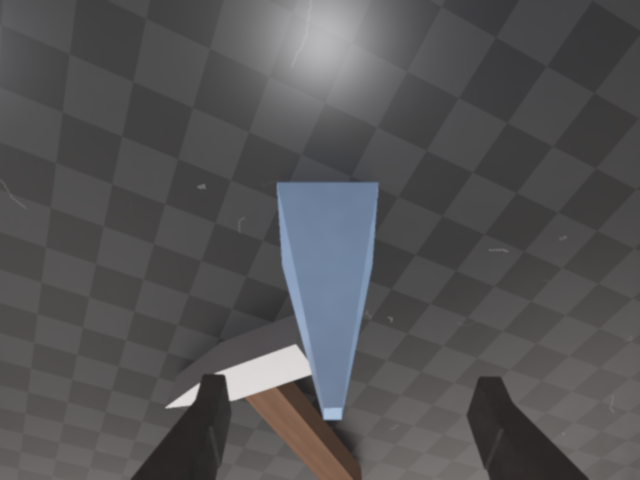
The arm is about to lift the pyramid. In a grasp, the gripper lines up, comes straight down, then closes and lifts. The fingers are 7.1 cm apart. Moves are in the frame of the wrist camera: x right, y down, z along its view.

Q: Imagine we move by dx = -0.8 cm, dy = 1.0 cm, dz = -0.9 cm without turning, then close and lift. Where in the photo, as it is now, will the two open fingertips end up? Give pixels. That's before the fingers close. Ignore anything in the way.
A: (192, 443) and (454, 445)

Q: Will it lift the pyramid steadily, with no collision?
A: No.
